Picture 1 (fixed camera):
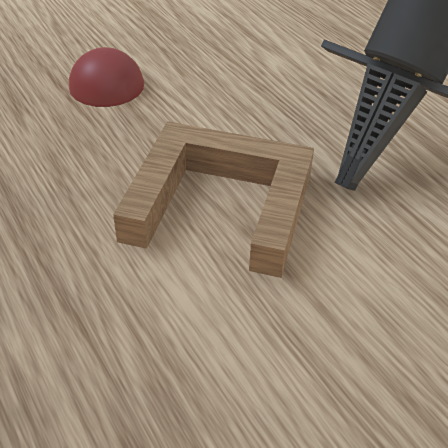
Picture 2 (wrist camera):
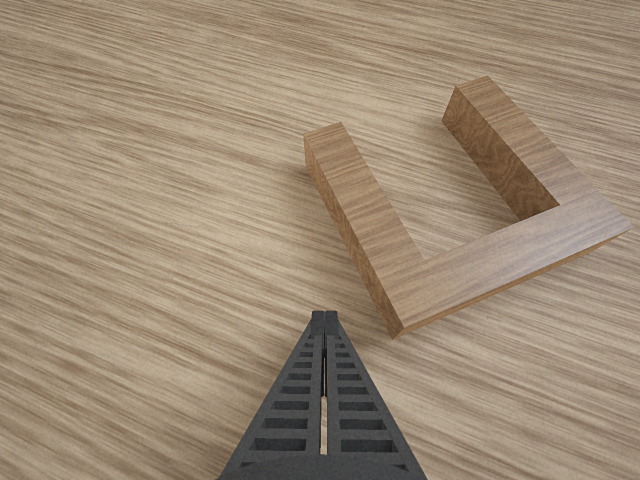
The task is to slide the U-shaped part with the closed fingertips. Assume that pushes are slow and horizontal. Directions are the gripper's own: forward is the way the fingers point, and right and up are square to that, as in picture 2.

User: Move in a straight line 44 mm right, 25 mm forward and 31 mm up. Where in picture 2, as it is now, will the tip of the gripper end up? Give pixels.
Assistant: [410, 253]

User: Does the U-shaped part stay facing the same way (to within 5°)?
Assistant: Yes.

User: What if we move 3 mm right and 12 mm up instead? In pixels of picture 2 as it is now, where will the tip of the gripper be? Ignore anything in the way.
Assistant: [331, 306]
